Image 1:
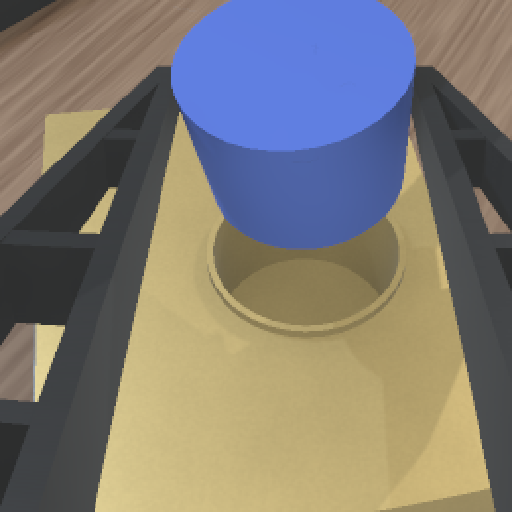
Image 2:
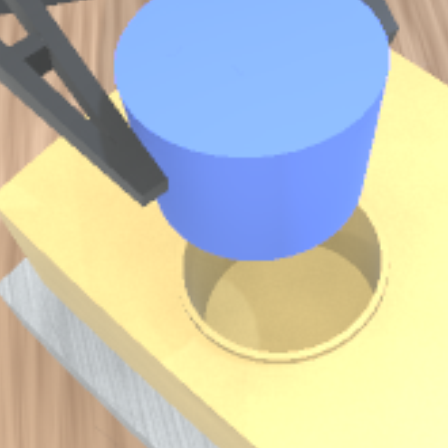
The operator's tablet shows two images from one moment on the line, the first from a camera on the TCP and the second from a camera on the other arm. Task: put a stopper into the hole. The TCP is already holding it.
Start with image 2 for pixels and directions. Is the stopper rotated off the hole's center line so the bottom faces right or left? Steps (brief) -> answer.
Bottom at (258, 172)
20 mm back along its center line: (252, 78)
If it were straight, that would be at (244, 89)
The difference has a component of 9.8 px right
At about 7.57 px/mm, that's 9.8 / 7.57 = 1.3 mm
Its upper end leans asin(1.3 / 20) = 4° that way, so its bottom points left
Answer: left

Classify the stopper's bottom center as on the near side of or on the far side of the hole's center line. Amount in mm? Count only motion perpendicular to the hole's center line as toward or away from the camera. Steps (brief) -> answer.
Image 2: bottom at (258, 172), hole at (281, 259)
Image 1: bottom at (307, 172), hole at (306, 248)
Let g be the gap along the axis, d the offset away from image 2's camera, and s the offset to the right in image 2
s ≈ -1.4 mm
In image 2 it looks 13.4 mm out along the axis: 0.47 g + 0.88 d + 0.01 s = 13.4
In image 1 it looks 12.6 mm out along the axis: 0.62 g - 0.69 d + 0.37 s = 12.6
Solving: g = 23.9 mm, d = 2.5 mm
Answer: 2.5 mm to the far side

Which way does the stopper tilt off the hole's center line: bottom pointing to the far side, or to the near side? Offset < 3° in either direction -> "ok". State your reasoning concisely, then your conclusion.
If it were straight, the stopper would be seen about 34° from end-on
It's seen about 39° from end-on
Its upper end leans 39 - 34 = 5° to the far side, so its bottom points to the near side
Answer: near side
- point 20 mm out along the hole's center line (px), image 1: (307, 175)
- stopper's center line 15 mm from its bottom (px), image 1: (298, 108)
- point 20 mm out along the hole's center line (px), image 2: (271, 198)
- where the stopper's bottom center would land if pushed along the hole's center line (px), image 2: (271, 248)
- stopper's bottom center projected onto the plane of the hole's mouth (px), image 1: (306, 260)
